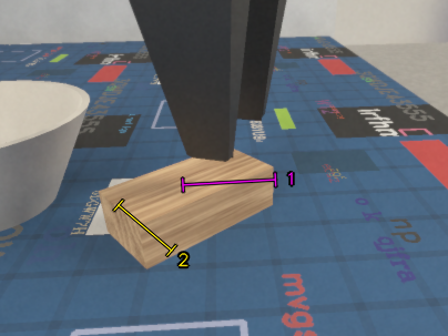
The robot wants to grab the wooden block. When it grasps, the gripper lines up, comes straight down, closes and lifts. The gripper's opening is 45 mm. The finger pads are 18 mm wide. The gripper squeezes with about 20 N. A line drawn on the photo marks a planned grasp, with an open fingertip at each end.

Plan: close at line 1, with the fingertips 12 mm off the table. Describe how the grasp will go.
A finger hits the wooden block on the way in.
